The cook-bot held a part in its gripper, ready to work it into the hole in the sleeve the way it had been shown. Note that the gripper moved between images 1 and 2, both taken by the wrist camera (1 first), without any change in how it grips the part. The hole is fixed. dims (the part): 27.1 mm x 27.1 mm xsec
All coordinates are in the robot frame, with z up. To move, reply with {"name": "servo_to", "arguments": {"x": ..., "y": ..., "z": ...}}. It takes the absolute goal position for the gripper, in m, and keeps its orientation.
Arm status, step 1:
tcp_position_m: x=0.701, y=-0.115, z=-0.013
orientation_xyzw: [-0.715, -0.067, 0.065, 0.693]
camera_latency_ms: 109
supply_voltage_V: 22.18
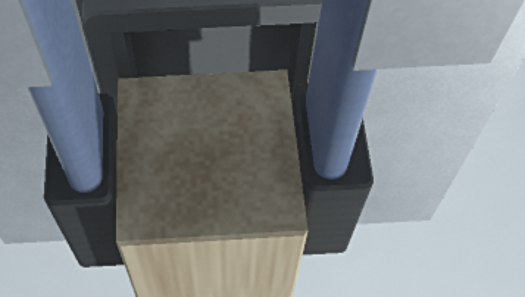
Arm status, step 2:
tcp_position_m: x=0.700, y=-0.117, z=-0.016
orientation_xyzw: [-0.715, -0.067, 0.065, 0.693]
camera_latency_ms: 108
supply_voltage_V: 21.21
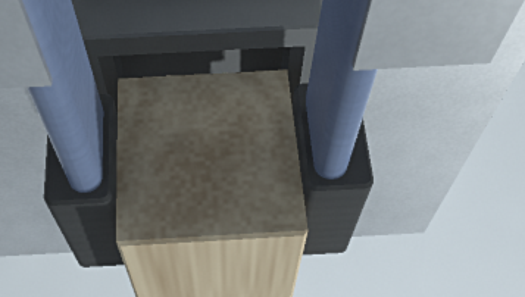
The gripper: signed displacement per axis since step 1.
x=-0.001, y=-0.002, z=-0.003

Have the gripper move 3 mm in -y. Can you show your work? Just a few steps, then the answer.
Now at x=0.700, y=-0.117, z=-0.016
Move by x=0.000, y=-0.003, z=0.000
x: 0.700 + 0.000 = 0.700
y: -0.117 - 0.003 = -0.120
z: -0.016 + 0.000 = -0.016
So: {"name": "servo_to", "arguments": {"x": 0.700, "y": -0.120, "z": -0.016}}
